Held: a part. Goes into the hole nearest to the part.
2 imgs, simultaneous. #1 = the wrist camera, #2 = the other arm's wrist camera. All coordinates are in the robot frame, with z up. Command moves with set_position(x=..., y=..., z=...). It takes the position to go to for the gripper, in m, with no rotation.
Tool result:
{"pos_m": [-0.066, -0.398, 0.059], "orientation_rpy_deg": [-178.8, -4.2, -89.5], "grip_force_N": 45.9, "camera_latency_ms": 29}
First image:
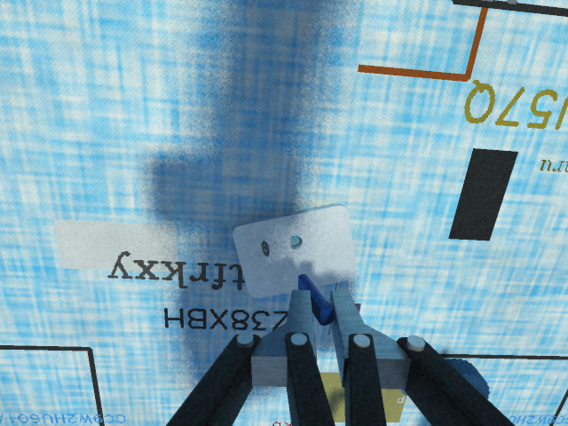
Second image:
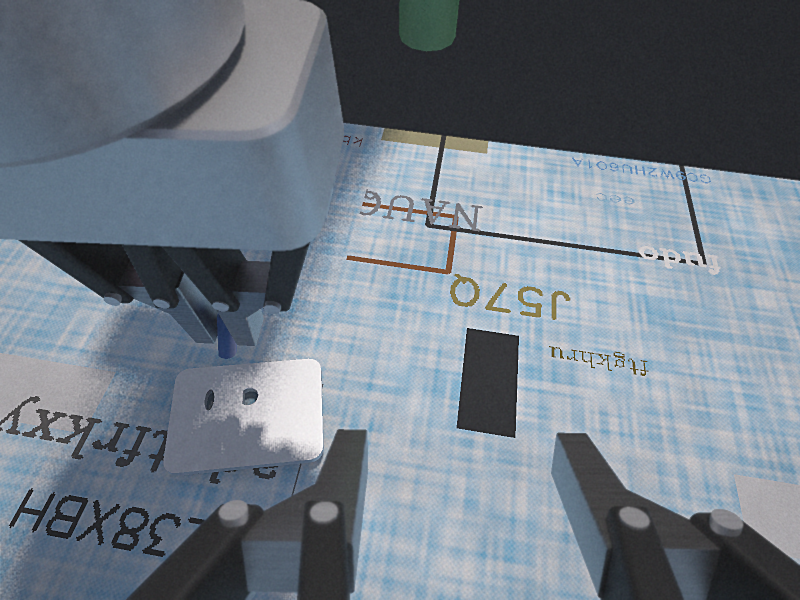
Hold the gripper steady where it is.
set_position(x=-0.066, y=-0.398, z=0.059)
